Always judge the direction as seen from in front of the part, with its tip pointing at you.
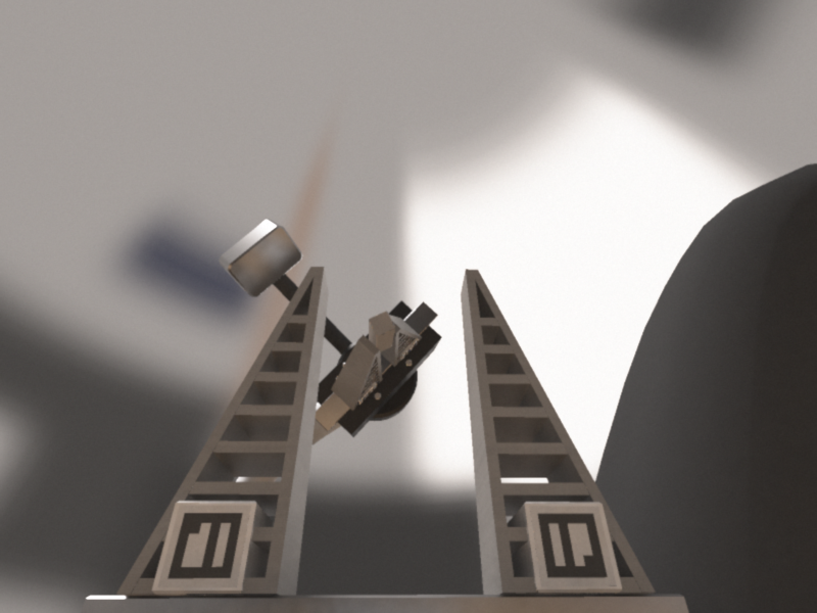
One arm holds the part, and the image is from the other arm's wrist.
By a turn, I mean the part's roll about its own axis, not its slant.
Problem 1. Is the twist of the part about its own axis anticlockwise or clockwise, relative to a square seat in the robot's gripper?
clockwise
